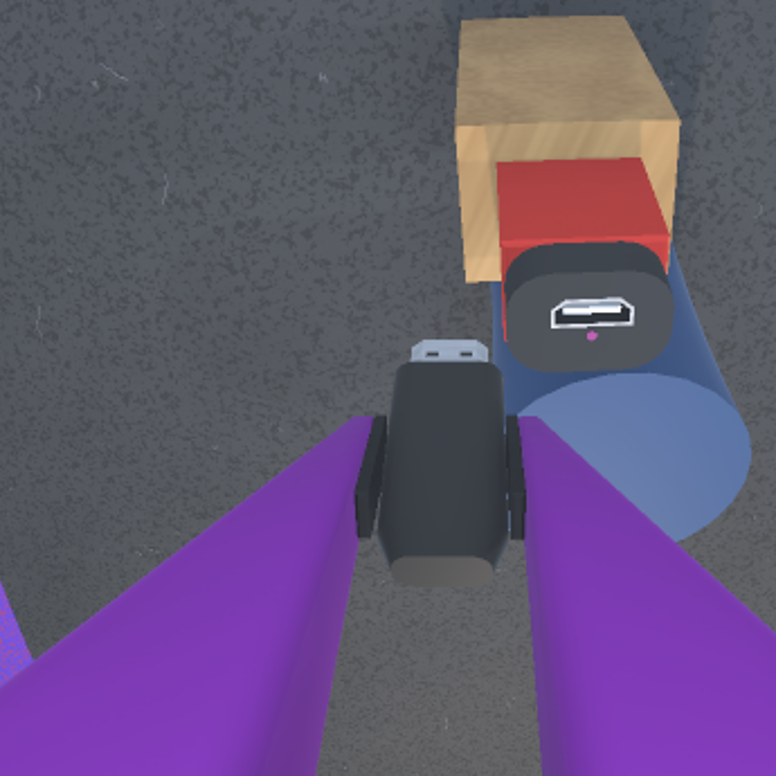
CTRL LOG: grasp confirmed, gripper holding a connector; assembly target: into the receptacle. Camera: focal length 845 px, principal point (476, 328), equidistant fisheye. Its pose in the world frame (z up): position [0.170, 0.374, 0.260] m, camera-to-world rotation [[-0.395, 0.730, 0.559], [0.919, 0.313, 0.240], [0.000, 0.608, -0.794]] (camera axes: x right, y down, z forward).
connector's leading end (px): (449, 348)
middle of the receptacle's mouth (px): (592, 312)
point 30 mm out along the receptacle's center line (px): (612, 422)
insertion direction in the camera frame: [0.00, -0.61, 0.79]
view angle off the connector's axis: 39°
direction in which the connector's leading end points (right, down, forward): [0.00, -0.61, 0.79]
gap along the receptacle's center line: 6 mm
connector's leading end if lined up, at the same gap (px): (596, 333)
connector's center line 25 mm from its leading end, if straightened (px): (446, 445)
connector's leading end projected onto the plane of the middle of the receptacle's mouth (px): (450, 328)

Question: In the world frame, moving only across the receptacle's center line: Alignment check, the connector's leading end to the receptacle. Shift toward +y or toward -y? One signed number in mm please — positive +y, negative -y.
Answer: 23

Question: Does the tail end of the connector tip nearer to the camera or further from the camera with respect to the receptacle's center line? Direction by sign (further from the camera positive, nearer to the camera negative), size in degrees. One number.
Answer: 0

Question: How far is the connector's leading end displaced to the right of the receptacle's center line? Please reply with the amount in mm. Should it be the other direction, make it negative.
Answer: -27

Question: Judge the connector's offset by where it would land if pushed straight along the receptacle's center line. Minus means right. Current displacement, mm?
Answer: 27 mm

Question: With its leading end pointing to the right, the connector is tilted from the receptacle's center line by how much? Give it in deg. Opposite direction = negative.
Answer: 0

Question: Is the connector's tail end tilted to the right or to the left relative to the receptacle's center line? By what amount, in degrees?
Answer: 0°

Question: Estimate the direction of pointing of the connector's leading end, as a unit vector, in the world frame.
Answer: [0.00, 0.00, -1.00]

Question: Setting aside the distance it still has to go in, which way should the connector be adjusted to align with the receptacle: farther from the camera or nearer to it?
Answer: Nearer

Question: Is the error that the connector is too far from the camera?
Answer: Yes

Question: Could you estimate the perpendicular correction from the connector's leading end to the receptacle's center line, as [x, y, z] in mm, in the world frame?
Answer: [-14.0, 23.3, 0.0]
